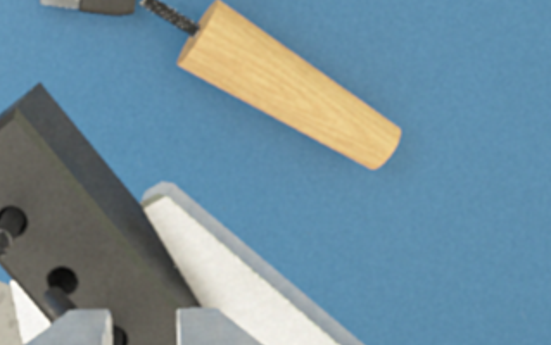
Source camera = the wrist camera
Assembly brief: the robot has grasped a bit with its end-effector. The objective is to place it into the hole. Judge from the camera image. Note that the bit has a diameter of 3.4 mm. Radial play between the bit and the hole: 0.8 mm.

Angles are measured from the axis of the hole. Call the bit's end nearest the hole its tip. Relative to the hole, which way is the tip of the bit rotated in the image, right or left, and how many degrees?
Left, 19 degrees
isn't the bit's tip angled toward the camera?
no
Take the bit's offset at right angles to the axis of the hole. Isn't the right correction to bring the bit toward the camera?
No
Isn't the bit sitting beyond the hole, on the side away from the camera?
No
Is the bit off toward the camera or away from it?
toward
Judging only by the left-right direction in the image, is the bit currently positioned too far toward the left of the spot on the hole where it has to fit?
Yes
